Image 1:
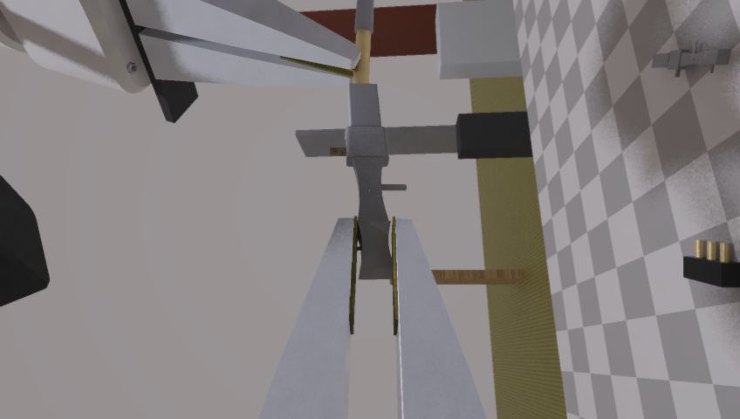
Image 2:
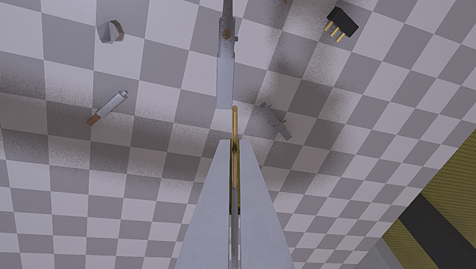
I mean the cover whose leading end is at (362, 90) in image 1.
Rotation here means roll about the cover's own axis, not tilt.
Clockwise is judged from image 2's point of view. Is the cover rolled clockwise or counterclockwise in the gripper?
clockwise
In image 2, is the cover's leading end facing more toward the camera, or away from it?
away
